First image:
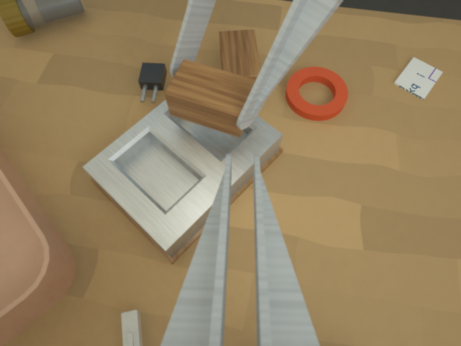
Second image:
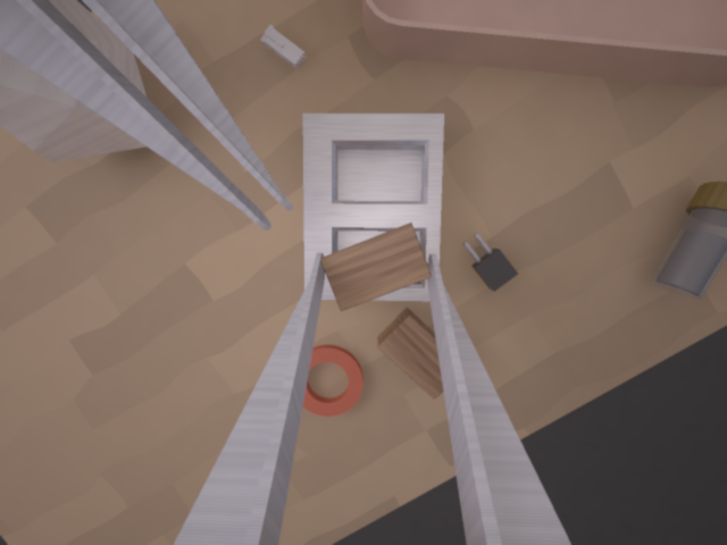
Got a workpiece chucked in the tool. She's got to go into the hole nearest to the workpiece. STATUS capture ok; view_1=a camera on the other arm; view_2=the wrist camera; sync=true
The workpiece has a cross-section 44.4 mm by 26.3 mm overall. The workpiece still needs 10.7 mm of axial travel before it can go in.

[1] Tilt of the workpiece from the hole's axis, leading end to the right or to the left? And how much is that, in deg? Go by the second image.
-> 0 degrees

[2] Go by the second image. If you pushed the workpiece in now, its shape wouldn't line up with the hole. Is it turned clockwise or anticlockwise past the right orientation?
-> It's turned anticlockwise past it.

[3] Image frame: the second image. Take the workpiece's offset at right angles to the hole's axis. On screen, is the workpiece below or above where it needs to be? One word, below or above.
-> below

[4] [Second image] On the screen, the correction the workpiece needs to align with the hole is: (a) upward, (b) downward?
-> (a) upward

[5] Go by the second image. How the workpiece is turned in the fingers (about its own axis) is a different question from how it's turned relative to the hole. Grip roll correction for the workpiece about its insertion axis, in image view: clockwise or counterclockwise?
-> clockwise

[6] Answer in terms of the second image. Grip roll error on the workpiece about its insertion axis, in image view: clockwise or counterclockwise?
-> counterclockwise
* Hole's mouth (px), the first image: [209, 120]
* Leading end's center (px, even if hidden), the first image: [213, 109]
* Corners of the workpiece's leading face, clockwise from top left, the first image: [188, 84], [253, 104], [239, 137], [171, 115]
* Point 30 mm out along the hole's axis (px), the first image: [206, 89]
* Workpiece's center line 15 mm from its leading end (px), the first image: [211, 94]
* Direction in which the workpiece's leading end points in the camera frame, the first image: [0.01, 0.42, 0.91]
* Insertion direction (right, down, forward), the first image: [0.00, 0.43, 0.90]
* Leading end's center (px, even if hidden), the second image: [375, 263]
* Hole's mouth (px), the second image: [378, 258]
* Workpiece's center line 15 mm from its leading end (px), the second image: [375, 266]
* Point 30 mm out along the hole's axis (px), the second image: [378, 262]
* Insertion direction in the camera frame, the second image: [0.04, -0.11, 0.99]
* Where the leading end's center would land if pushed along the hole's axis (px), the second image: [375, 261]
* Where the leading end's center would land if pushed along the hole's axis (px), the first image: [213, 119]
